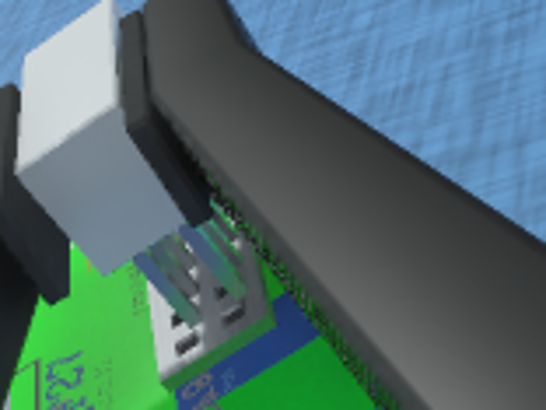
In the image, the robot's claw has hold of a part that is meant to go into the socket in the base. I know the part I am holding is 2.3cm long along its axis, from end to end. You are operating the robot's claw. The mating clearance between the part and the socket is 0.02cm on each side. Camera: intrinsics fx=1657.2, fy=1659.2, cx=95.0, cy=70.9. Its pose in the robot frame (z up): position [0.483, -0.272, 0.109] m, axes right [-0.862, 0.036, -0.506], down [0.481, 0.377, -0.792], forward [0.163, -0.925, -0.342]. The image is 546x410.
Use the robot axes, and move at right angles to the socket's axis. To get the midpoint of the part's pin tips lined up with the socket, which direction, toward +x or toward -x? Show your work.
Move to the right ≈ -2.2 mm, along [-0.97, -0.23, 0.09]
Move away from the viewer ≈ 0.0 mm, along [0.22, -0.97, -0.02]
x: -2.2 × -0.97 + 0.0 × 0.22 = 2.1 mm
=> +x
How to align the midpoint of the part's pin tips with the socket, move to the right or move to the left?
left
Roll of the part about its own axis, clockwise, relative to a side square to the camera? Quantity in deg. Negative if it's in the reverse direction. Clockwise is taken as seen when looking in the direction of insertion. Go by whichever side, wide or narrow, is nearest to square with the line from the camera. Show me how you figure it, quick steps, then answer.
Across its leading end, its midline runs from (183, 270) to (238, 234)
Square to the camera, that would run from (184, 274) to (236, 230)
So it's rolled about 15° clockwise
=> 15
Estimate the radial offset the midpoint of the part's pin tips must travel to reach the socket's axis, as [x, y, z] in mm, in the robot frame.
[2.2, 0.5, -0.2]
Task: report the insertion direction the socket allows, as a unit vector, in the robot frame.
[-0.09, 0.00, -1.00]
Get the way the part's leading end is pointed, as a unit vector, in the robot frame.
[-0.12, 0.00, -0.99]
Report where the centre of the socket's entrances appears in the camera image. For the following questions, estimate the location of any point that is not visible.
(199, 275)
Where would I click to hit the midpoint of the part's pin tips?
(210, 252)
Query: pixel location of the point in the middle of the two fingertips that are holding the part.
(95, 93)
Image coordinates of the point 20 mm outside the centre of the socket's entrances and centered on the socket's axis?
(80, 125)
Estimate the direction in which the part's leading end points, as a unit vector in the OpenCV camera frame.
[0.60, 0.73, 0.32]
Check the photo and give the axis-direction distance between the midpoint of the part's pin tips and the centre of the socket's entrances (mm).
1.1 mm
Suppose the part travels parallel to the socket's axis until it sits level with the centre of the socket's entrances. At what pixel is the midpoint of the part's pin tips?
(217, 260)
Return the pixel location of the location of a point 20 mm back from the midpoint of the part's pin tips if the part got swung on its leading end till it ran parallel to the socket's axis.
(91, 101)
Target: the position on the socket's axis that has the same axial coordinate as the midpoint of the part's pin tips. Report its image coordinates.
(193, 266)
